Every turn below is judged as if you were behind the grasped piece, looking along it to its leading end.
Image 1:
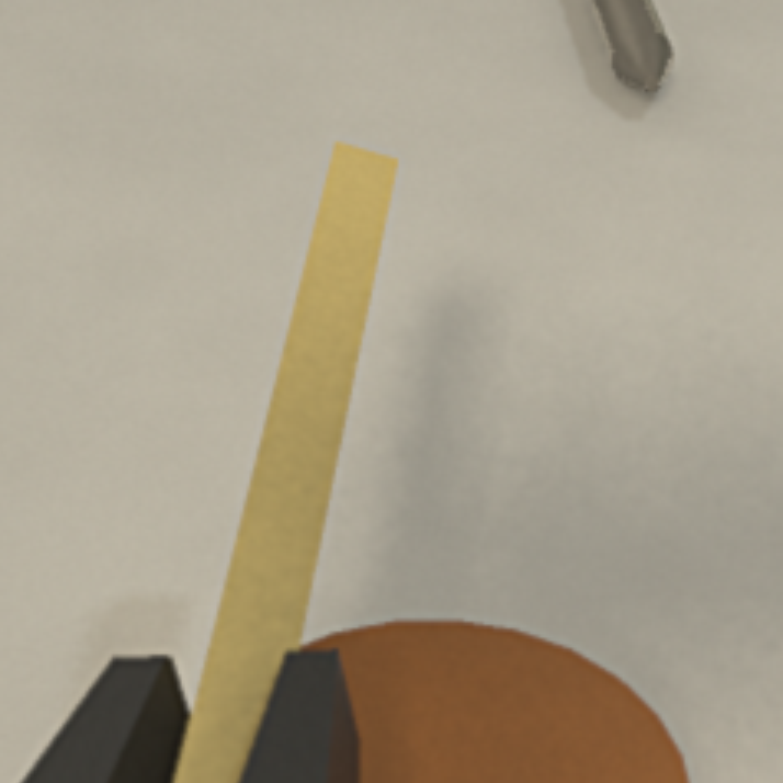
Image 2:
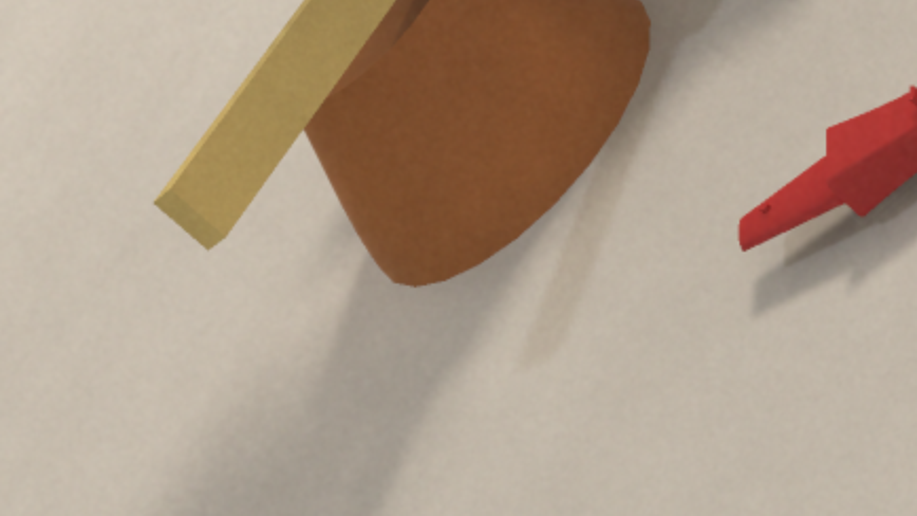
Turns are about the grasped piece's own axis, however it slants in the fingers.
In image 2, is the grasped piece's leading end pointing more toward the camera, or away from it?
toward
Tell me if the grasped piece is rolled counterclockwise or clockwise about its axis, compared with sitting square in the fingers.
clockwise
